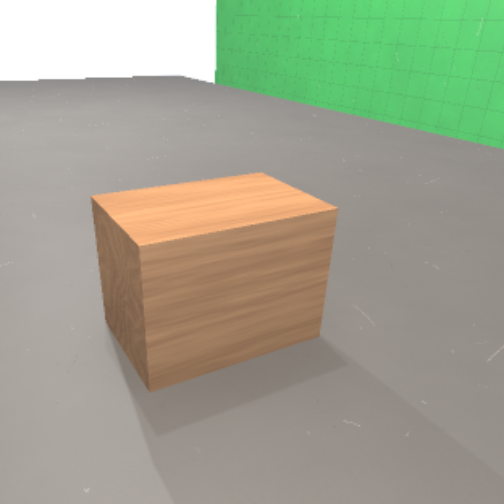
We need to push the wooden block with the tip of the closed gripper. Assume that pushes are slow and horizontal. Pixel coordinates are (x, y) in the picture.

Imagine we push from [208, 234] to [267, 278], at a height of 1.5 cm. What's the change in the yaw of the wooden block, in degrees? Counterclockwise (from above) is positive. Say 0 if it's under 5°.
-34
